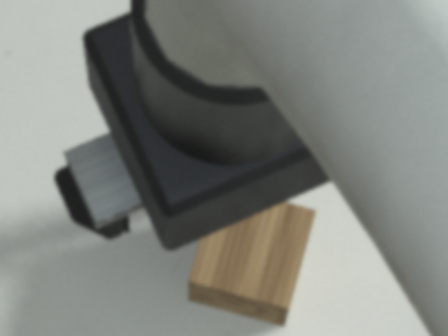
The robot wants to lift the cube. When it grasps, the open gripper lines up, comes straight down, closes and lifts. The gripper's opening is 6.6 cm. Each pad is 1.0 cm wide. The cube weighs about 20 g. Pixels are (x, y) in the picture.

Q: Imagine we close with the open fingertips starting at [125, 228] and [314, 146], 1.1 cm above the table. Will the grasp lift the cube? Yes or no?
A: No
